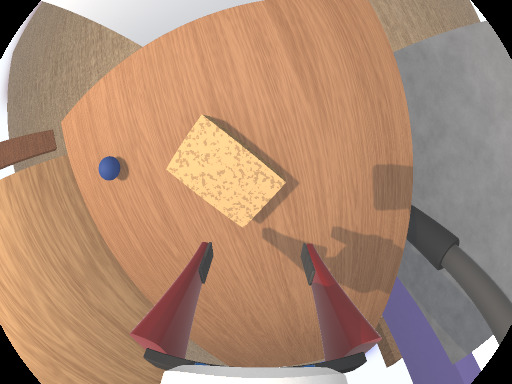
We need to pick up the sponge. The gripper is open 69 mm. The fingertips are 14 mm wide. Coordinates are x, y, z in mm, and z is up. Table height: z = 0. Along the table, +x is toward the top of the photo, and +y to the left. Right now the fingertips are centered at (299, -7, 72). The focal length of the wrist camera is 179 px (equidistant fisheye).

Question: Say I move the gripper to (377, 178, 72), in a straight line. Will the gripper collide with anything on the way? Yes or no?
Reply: No
